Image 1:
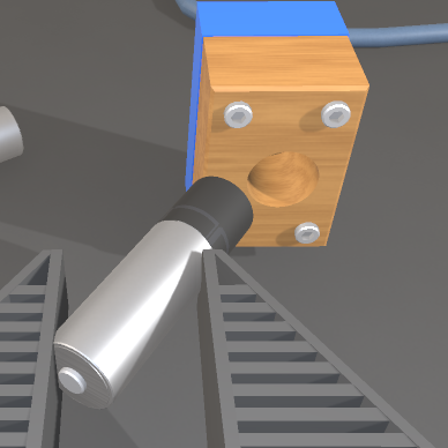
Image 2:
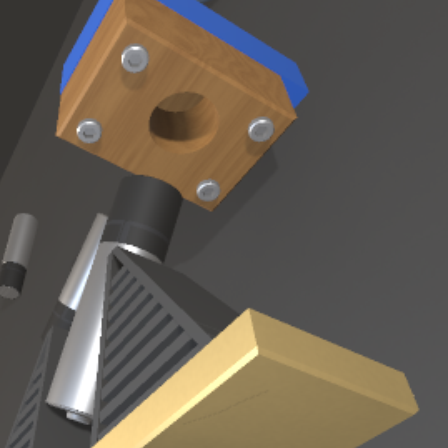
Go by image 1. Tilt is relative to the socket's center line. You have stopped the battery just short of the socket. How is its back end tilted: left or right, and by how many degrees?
Left, 31.1°
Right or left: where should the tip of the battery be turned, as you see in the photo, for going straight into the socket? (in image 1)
left
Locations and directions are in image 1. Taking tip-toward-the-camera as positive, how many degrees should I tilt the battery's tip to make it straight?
10.9 degrees
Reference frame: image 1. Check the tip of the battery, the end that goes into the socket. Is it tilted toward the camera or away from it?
Away from it
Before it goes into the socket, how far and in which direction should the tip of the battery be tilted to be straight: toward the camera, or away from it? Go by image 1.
10.9° toward the camera
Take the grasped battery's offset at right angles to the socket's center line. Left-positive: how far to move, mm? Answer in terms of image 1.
-13.0 mm
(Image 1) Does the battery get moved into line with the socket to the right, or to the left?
right
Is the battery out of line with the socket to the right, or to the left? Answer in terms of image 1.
left
